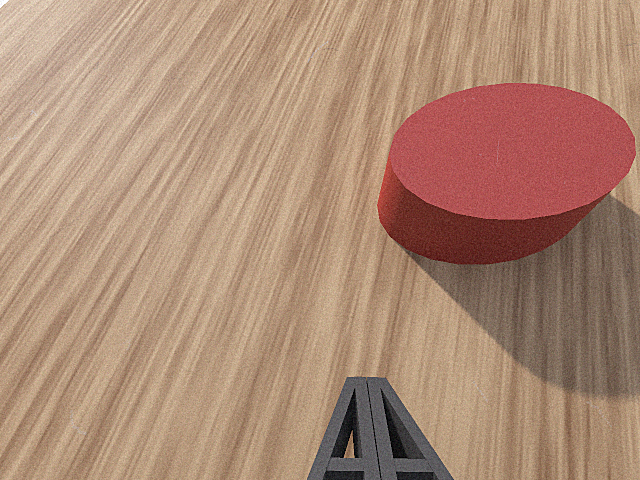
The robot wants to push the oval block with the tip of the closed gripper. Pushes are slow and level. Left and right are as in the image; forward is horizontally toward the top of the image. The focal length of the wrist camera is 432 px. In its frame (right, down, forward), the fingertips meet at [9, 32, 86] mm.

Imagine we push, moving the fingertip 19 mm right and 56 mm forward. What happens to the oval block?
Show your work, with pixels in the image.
The push goes from [364, 398] to [427, 174].
In the image, it goes mostly up.
The center of mass is at [496, 173]. Projected to the push's height, it's at [490, 184].
The push's line passes left of the center of mass.
Pushing up, left of the center of mass, turns it clockwise.
Answer: It slides, and turns clockwise by about 30° (seen from above).
